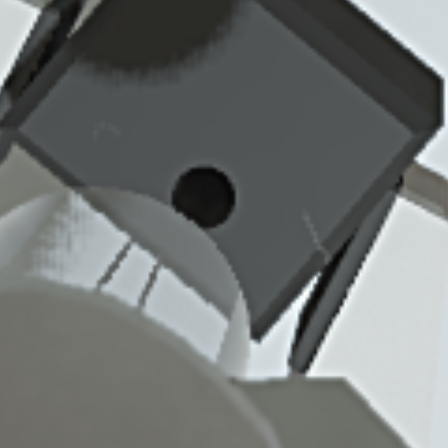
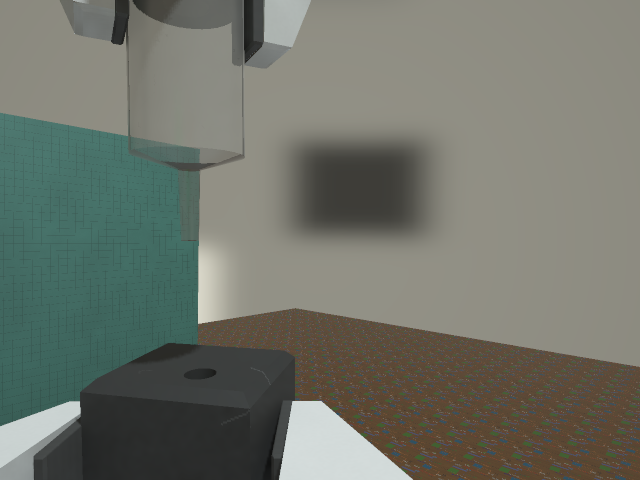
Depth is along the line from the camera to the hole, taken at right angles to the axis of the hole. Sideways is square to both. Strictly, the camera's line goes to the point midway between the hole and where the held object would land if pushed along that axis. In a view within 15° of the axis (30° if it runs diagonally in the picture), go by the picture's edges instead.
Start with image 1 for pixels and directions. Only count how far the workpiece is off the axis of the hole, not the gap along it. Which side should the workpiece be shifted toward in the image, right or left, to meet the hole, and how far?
Right, 2.6 mm
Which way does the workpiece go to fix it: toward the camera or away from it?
Away from the camera, 2.7 mm.
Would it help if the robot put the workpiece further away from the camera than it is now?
Yes
